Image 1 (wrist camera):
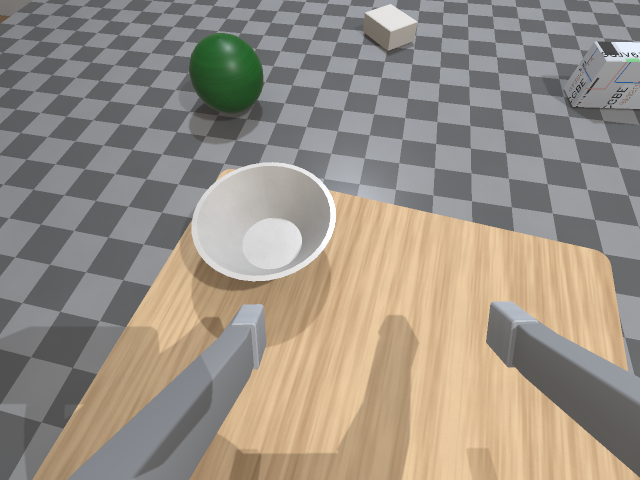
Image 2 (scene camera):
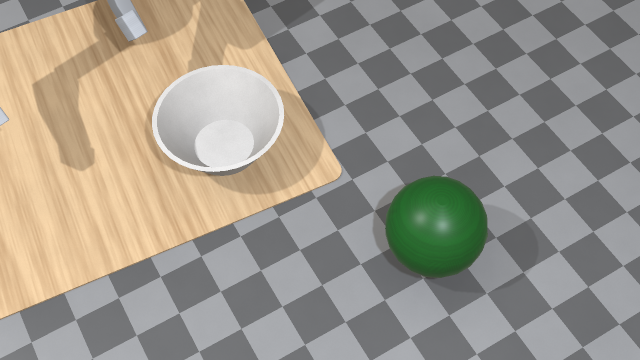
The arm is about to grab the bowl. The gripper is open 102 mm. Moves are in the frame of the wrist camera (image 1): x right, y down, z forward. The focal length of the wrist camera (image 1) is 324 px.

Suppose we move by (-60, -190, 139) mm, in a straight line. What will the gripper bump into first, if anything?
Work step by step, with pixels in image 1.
Path of the gripper's tip: (375, 323) to (281, 69)
Height above the table: 62 mm to 42 mm
After 217 mm, a finger hits the ball at (214, 73).
Answer: The ball
